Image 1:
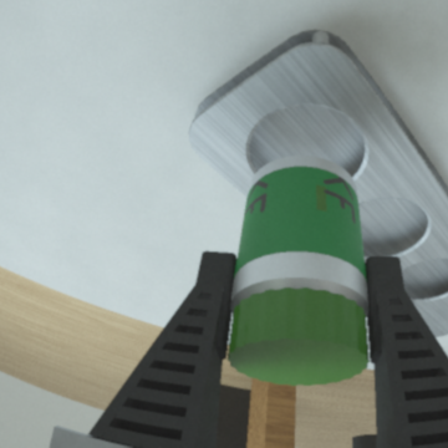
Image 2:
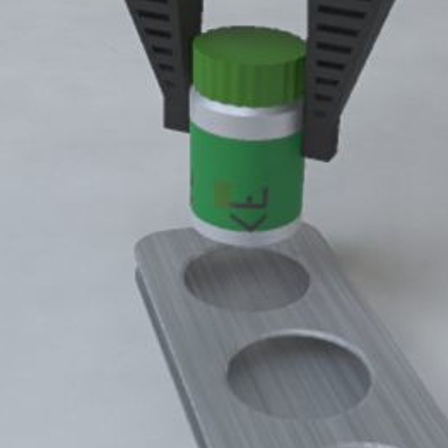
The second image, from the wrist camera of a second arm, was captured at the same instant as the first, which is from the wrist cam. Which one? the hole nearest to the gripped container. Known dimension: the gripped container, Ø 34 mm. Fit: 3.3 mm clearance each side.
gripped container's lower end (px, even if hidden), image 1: (302, 192)
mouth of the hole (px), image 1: (307, 155)
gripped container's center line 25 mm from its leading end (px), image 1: (300, 257)
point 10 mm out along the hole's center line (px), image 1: (306, 174)
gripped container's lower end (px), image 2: (245, 224)
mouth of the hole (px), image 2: (247, 275)
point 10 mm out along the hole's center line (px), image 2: (248, 248)
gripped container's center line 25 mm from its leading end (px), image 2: (248, 148)
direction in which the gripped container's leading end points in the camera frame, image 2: [-0.06, 0.81, 0.58]
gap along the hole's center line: 18.1 mm
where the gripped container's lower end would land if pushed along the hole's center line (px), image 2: (244, 274)
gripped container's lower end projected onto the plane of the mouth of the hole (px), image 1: (303, 155)
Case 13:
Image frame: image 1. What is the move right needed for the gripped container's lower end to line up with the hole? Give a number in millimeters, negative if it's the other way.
1.1
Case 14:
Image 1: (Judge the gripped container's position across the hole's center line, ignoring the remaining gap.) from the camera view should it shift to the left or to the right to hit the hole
to the right
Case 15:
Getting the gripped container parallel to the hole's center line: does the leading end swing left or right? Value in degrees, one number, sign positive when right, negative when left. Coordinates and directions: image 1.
0
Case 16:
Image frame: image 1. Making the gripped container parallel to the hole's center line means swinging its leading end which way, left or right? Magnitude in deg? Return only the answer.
0 degrees
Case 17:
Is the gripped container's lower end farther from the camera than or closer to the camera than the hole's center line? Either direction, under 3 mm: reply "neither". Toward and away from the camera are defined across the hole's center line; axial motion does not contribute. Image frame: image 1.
neither
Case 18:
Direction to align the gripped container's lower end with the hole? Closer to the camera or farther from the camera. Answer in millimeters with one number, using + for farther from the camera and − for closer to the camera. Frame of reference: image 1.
0.0
